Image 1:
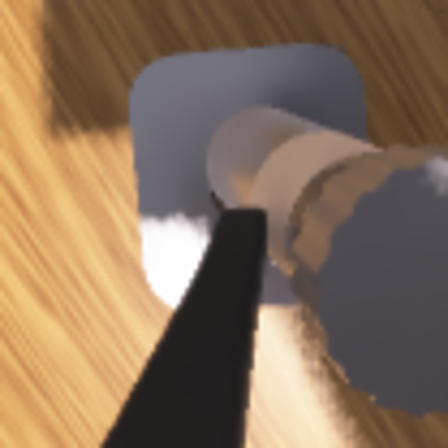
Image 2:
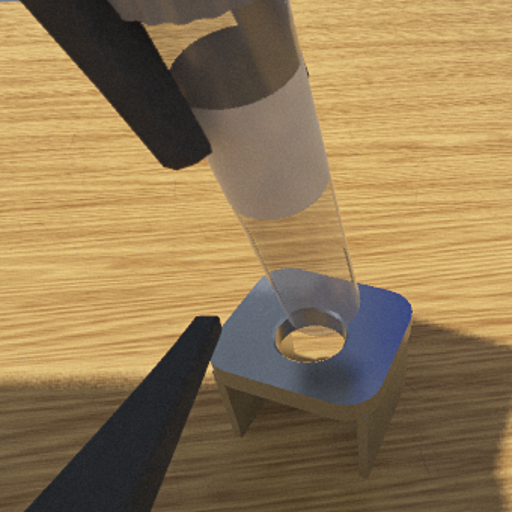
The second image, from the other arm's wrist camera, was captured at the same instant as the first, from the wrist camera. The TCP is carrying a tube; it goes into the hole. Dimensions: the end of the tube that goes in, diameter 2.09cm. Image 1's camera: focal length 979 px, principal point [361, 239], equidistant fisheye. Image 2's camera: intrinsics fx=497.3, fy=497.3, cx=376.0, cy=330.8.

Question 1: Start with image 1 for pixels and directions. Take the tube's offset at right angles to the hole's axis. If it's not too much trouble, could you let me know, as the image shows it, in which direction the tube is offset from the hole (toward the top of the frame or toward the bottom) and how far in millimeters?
Toward the top of the frame, 6.0 mm
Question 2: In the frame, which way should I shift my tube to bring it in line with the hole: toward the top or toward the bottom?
bottom
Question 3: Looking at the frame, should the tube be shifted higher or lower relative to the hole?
Lower
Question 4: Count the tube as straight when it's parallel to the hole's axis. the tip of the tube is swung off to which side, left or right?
left
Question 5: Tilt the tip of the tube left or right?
Right
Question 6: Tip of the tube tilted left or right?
Left
